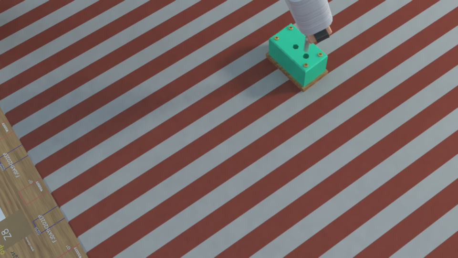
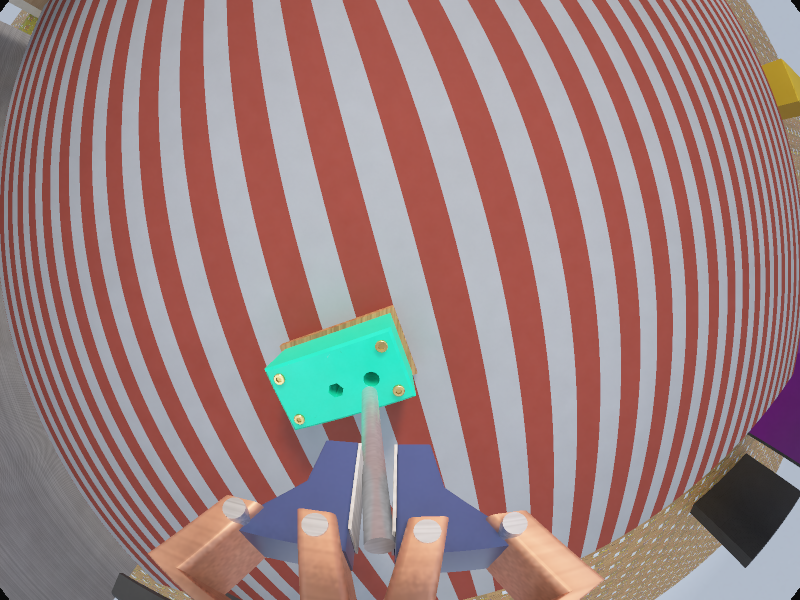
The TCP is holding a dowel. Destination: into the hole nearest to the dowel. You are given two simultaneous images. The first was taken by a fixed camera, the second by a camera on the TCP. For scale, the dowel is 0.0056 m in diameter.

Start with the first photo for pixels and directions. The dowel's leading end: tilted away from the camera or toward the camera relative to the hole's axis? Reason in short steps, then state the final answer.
If it were straight, the dowel would be seen about 36° from end-on
It's seen about 31° from end-on
Its rear end leans 36 - 31 = 5° toward the camera, so its leading end points away from the camera
=> away
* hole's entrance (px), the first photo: (305, 56)
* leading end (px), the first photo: (306, 49)
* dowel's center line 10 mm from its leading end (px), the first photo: (307, 44)
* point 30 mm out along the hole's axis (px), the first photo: (308, 37)
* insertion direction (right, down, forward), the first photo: [0.05, 0.46, 0.89]
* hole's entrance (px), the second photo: (371, 379)
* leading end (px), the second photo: (369, 393)
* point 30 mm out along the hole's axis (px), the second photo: (365, 419)
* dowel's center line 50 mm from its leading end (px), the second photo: (375, 495)
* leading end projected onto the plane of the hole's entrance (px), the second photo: (371, 381)
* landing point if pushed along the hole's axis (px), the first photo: (305, 56)
